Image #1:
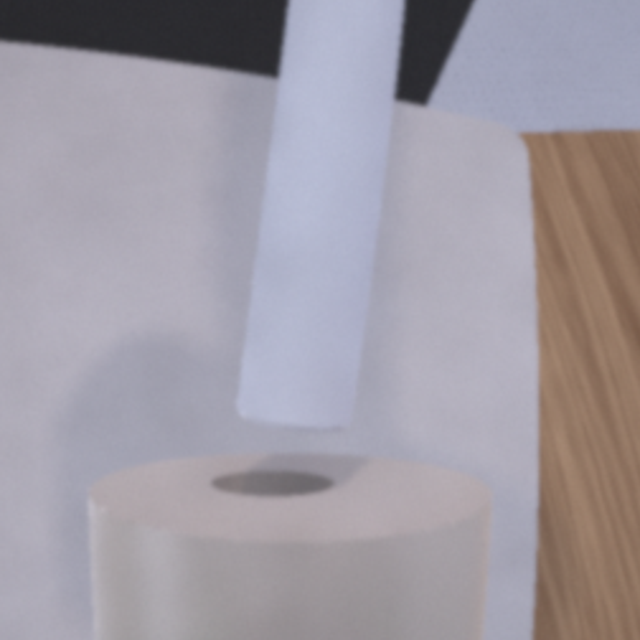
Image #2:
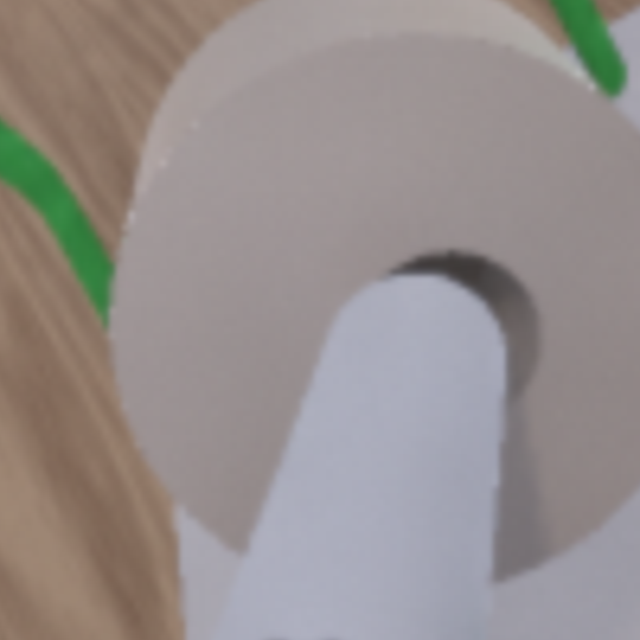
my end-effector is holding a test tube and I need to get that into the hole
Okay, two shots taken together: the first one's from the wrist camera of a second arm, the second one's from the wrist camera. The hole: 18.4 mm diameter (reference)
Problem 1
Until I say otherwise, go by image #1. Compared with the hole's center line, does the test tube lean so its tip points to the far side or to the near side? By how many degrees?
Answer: far side, 4°

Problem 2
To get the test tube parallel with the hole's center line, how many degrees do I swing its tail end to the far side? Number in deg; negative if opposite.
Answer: 4

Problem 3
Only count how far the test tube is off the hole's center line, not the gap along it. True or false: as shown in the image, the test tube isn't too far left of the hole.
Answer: True

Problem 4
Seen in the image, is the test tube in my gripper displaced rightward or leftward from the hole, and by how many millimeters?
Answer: Rightward, 2.8 mm

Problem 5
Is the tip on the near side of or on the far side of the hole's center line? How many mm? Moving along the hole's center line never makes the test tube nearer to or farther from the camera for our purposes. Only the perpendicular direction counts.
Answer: near side, 3.1 mm

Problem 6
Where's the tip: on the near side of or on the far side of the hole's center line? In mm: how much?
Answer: near side, 3.1 mm

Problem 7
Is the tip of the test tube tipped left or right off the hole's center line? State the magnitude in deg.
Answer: left, 7°

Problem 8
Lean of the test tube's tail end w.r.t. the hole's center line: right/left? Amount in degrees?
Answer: right, 7°
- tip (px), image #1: (293, 420)
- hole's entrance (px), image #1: (273, 482)
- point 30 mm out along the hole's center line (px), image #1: (273, 278)
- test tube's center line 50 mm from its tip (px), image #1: (338, 71)
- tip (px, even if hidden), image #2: (416, 357)
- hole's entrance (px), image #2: (447, 342)
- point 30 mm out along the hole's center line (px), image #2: (483, 449)
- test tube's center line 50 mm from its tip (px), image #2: (369, 570)
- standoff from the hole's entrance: 9.7 mm
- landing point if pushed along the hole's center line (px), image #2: (407, 326)
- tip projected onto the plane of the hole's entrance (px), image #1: (292, 487)

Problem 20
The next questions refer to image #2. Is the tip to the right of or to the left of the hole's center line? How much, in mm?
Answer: left, 3.2 mm

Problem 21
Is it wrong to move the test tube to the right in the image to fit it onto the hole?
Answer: No
